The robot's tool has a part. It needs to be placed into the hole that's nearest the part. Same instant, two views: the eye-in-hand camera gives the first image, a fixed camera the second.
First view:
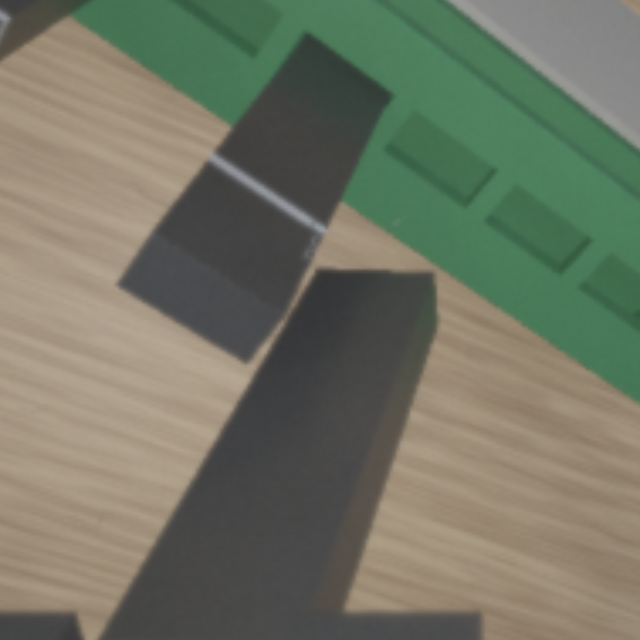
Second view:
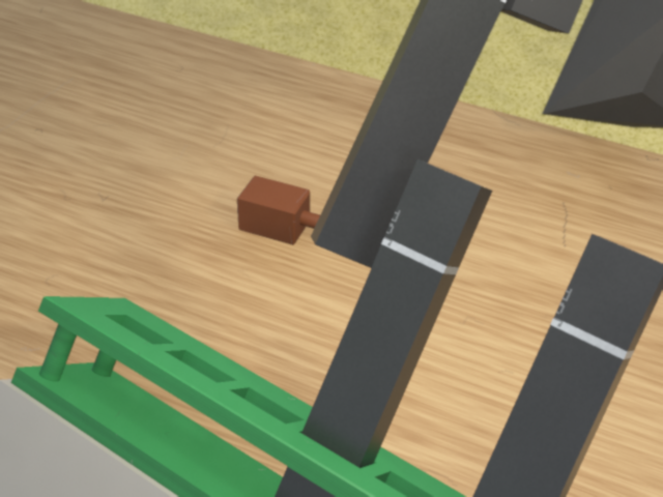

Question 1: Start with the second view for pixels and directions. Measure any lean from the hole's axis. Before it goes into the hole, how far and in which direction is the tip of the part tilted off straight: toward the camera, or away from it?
2° away from the camera
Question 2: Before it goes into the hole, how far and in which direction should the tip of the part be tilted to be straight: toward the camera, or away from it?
2° toward the camera
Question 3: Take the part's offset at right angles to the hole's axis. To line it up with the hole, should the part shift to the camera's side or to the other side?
the camera's side
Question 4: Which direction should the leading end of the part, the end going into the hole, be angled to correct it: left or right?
right
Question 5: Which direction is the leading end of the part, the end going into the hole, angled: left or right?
left
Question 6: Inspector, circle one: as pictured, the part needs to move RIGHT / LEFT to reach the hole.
Left
